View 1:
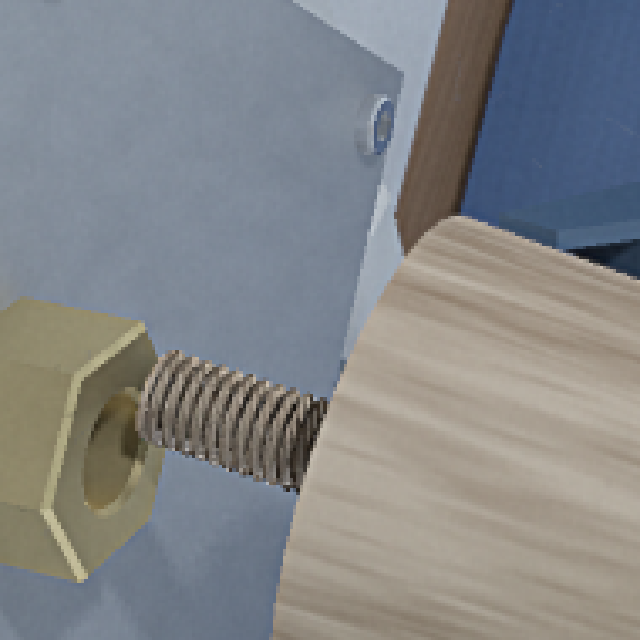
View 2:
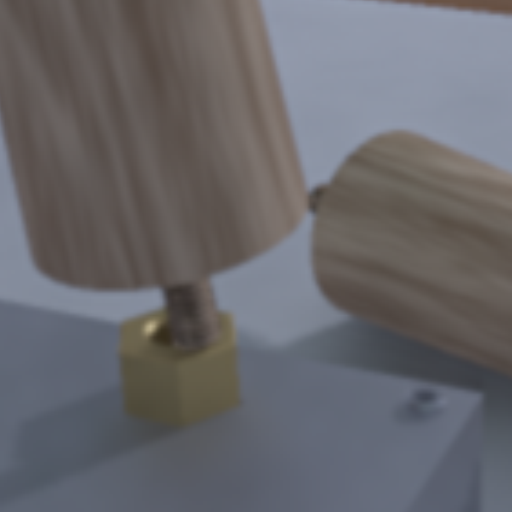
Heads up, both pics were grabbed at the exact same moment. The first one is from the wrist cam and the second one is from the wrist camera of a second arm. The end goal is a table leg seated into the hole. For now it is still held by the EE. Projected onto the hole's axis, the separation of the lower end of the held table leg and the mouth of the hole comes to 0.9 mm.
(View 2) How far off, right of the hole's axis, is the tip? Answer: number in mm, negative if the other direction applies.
+2.3
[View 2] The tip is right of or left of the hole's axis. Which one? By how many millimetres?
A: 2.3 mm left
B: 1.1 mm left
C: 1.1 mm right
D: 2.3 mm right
D
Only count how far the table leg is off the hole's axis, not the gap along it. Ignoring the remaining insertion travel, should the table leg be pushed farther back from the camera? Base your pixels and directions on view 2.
Yes.
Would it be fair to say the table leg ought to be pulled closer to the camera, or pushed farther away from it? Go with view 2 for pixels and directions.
pushed
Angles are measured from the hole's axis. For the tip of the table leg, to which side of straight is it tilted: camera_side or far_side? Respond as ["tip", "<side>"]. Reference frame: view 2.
["tip", "far_side"]
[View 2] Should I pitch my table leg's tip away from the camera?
No.
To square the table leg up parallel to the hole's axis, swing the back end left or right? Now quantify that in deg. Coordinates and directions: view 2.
Right, 7.8°
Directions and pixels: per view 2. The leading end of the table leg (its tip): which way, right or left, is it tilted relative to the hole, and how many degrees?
Right, 7.8°
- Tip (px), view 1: (157, 395)
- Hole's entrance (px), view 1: (117, 452)
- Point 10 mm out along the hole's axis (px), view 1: (266, 486)
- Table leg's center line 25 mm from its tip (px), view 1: (542, 523)
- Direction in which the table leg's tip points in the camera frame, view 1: [-0.93, -0.26, 0.27]
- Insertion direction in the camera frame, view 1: [-0.93, -0.14, 0.35]
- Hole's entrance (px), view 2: (177, 330)
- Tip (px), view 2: (197, 335)
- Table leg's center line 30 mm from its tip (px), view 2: (141, 98)
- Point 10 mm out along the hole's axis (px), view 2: (171, 254)
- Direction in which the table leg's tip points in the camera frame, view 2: [0.14, 0.87, 0.47]
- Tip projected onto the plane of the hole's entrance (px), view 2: (198, 342)
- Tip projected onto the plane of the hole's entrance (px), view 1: (144, 392)
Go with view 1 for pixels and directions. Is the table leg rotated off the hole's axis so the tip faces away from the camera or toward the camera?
Toward
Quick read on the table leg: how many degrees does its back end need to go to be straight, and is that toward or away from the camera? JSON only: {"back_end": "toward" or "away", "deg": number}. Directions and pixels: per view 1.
{"back_end": "toward", "deg": 5.5}
